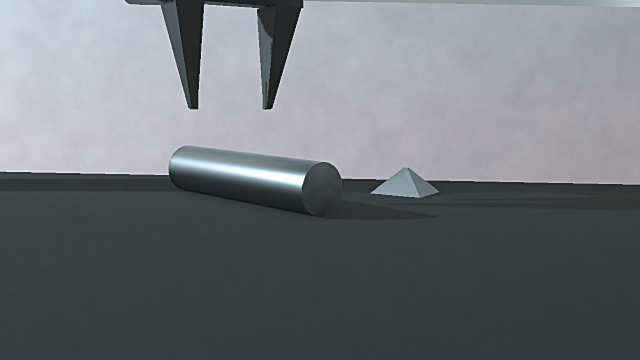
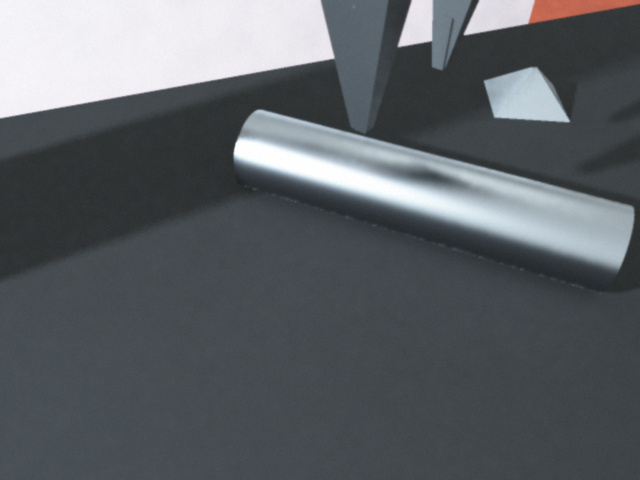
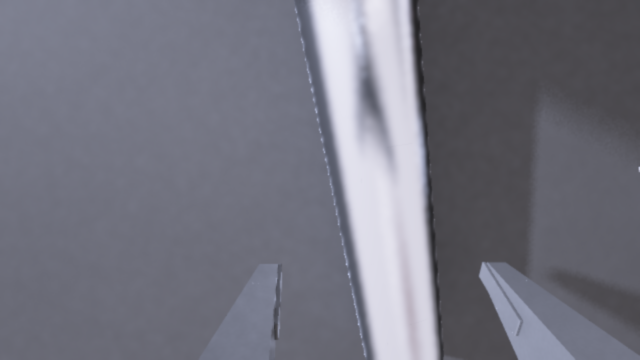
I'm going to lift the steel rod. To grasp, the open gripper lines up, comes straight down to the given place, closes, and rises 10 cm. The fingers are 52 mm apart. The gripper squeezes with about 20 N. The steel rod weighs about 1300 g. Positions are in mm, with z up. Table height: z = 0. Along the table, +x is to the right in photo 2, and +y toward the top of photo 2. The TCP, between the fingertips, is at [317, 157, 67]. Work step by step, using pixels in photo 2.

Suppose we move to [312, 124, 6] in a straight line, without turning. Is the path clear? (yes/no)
Path of the gripper's tip: [404, 95] to [379, 274]
Height above the table: 67 mm to 6 mm
After 35 mm, a finger hits the steel rod at [428, 160].
Answer: no
